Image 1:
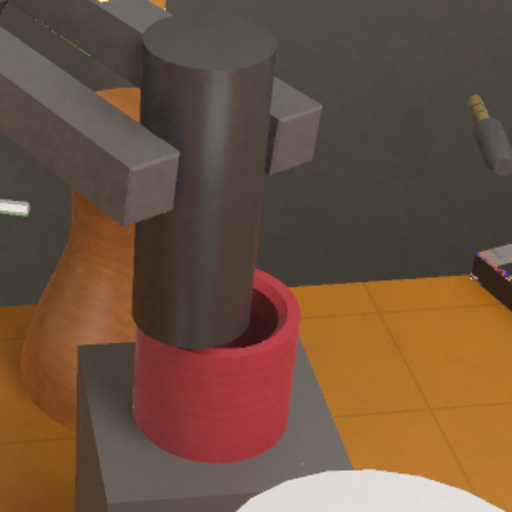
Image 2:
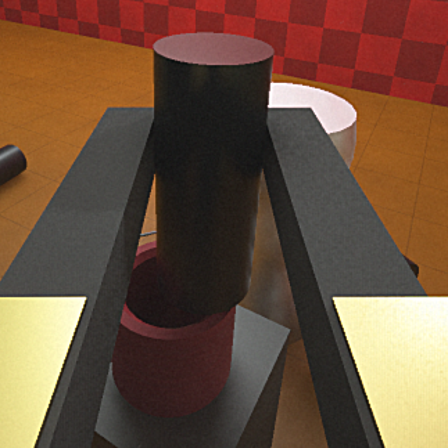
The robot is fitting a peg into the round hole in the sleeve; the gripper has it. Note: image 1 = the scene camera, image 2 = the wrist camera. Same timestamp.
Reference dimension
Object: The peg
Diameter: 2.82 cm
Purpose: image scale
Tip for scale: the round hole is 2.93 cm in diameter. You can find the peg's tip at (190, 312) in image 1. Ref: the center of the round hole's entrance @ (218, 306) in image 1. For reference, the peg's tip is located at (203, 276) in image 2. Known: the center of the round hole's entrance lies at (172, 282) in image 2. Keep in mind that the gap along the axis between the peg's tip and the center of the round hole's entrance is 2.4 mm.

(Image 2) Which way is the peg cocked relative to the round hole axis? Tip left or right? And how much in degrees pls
0°

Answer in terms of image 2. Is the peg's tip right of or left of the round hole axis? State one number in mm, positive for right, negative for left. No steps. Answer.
9.4

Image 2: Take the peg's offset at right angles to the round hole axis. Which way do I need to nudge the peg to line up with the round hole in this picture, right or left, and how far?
Left, 9.4 mm

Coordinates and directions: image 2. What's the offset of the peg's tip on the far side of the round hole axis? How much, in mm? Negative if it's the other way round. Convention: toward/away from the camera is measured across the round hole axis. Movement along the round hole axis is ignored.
0.1
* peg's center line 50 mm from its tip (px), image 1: (203, 127)
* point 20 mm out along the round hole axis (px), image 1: (224, 237)
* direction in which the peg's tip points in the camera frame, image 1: [-0.01, 0.84, 0.55]
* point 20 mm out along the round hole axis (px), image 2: (172, 229)
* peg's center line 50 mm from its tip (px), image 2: (210, 126)
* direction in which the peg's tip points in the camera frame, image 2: [-0.04, 0.91, 0.41]
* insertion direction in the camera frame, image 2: [-0.04, 0.91, 0.41]
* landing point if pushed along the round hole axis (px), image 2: (203, 282)
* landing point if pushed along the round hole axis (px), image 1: (190, 320)
